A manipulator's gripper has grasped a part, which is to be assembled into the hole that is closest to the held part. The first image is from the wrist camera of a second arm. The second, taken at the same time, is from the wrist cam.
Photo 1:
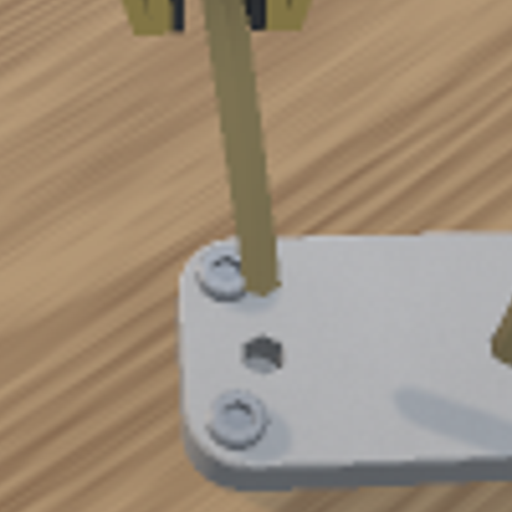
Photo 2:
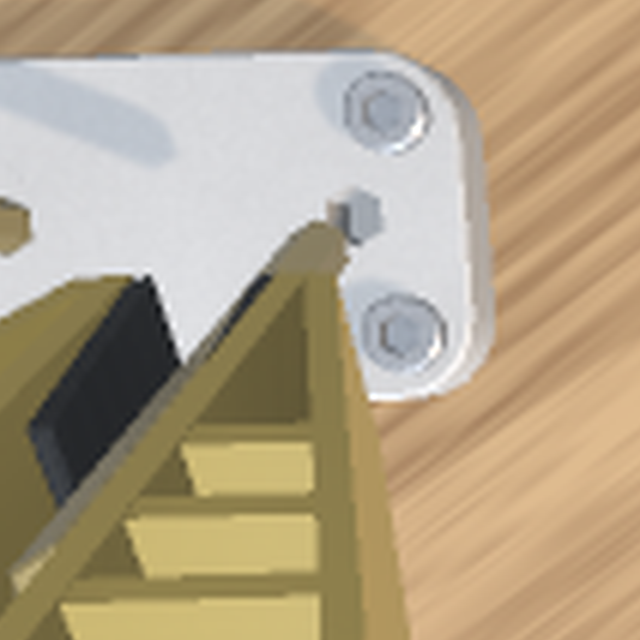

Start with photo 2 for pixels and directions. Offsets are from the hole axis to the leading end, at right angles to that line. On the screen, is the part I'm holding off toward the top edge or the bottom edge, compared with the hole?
bottom

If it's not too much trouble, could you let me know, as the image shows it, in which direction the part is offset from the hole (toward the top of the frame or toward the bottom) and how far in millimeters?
Toward the bottom of the frame, 2.9 mm

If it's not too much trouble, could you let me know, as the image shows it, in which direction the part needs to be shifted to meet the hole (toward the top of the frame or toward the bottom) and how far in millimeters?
Toward the top of the frame, 2.9 mm

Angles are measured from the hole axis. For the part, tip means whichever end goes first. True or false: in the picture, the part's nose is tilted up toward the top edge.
True

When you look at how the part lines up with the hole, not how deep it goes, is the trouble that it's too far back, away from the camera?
No

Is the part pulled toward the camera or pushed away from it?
pulled

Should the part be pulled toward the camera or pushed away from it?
pushed

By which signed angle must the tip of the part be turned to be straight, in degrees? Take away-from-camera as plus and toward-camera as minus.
-13°

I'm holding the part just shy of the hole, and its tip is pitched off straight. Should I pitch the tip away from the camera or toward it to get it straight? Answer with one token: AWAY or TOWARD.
TOWARD
